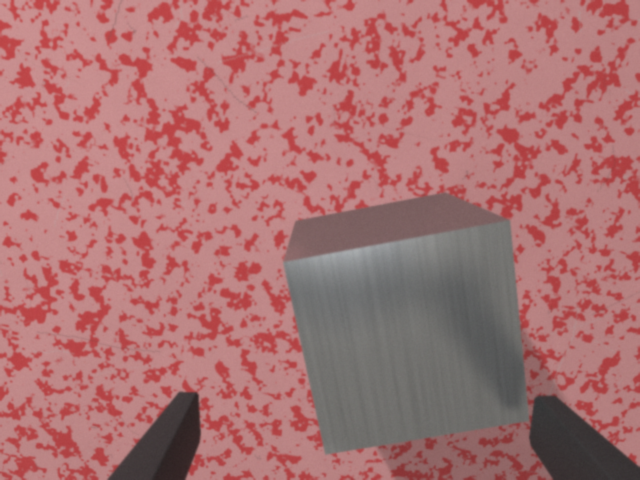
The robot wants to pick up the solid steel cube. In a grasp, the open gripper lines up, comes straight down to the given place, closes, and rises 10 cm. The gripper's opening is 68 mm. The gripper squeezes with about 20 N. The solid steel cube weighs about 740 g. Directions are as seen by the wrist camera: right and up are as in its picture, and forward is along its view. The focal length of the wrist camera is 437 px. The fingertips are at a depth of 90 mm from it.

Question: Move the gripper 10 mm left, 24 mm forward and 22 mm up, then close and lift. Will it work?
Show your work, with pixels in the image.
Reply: Open fingertips: (186, 293) and (447, 296)
Their height above the table: 22 mm
Way in: a finger hits the solid steel cube at (477, 355).
Answer: No.

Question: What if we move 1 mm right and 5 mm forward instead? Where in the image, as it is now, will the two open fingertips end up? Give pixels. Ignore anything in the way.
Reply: (212, 404) and (525, 408)

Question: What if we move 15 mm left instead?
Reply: (127, 414) and (459, 418)

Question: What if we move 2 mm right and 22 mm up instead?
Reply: (209, 307) and (541, 311)
